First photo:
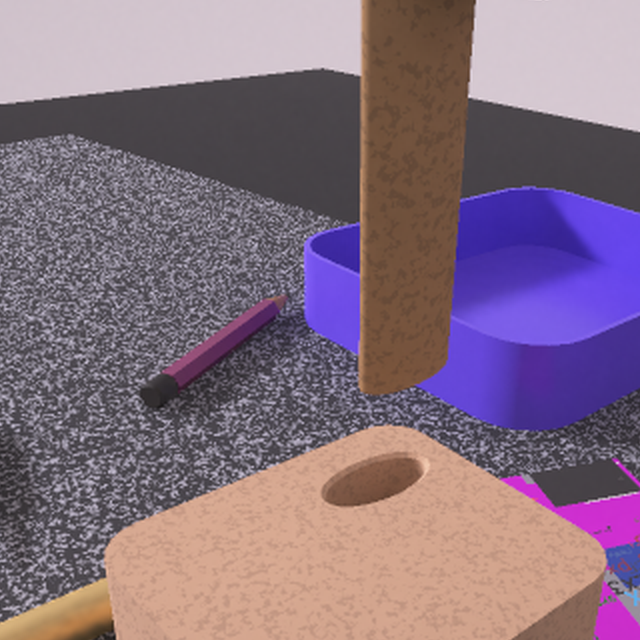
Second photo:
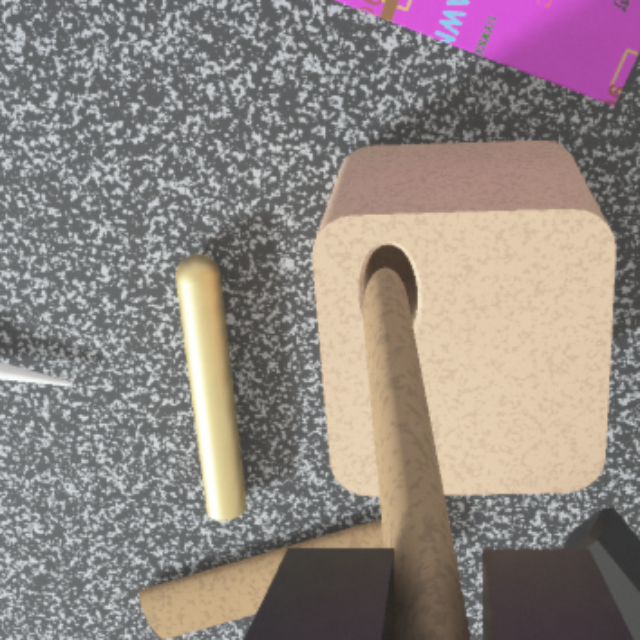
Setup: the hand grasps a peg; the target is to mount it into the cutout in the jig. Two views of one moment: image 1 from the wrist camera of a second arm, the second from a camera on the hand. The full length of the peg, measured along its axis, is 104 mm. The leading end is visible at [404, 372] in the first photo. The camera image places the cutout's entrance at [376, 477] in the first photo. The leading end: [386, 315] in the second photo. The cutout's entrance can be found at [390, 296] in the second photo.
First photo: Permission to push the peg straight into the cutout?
Not yet. Swing the peg's tail end 9° farther from the camera, pivoting on its leading end. Shift the peg 5.2 mm left and 3.9 mm closer to the camera. Then push it straight in.
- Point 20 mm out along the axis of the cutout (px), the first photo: [378, 397]
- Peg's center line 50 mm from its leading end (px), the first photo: [414, 143]
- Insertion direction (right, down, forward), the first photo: [-0.06, 0.88, 0.46]
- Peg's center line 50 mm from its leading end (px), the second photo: [408, 474]
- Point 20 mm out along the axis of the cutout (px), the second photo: [386, 334]
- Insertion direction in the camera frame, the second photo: [0.02, -0.38, 0.92]
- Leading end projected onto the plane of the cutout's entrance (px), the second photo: [391, 271]
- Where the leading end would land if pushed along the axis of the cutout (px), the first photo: [400, 468]

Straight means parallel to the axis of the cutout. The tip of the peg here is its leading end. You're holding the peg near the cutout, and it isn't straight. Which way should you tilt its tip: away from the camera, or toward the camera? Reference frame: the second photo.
away

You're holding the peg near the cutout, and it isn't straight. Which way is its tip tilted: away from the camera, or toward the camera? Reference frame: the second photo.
toward
